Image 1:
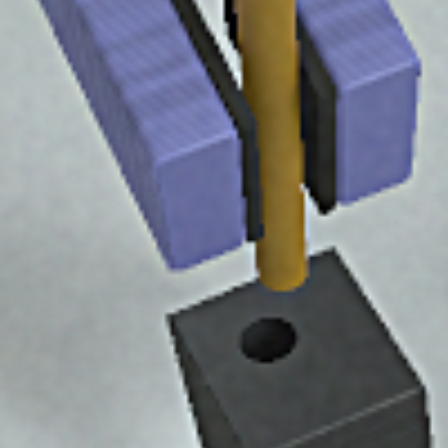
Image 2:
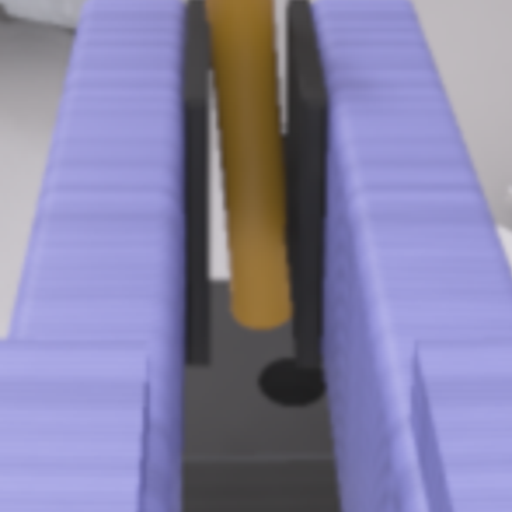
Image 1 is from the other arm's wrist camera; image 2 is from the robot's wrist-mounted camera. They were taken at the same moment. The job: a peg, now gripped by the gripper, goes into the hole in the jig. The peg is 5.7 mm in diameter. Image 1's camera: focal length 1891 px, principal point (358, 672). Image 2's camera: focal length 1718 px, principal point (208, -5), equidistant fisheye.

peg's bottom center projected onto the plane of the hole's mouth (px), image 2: (261, 382)
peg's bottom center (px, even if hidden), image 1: (282, 276)
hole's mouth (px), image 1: (268, 339)
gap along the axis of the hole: 9 mm
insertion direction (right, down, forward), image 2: [0.00, 0.85, 0.53]
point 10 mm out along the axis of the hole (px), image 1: (255, 280)
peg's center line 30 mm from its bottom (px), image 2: (242, 36)
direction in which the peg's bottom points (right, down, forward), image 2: [0.07, 0.87, 0.49]
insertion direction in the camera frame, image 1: [0.10, 0.52, 0.85]
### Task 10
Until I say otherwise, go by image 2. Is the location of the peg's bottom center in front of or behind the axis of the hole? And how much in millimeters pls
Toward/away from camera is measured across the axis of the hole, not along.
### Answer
0 mm
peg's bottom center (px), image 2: (263, 314)
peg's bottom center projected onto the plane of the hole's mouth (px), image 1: (292, 329)
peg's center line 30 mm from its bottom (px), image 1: (269, 68)
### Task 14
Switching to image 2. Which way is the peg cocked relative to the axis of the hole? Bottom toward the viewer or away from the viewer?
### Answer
toward
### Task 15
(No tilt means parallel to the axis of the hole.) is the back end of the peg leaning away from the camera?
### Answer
yes
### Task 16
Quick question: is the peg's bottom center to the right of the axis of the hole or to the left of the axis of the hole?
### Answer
left
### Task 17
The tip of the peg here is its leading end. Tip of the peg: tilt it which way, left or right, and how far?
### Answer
4° to the left
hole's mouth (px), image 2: (293, 381)
